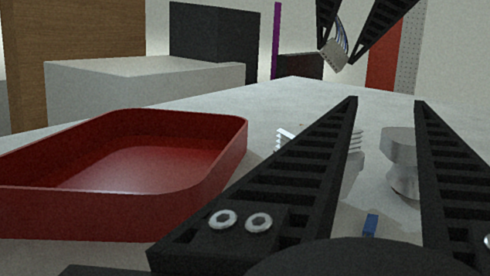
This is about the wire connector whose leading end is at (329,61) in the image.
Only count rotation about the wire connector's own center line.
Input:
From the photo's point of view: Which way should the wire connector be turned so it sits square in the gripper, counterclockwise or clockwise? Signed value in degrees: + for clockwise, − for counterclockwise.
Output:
-29
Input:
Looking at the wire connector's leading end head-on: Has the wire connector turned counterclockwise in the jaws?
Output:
No
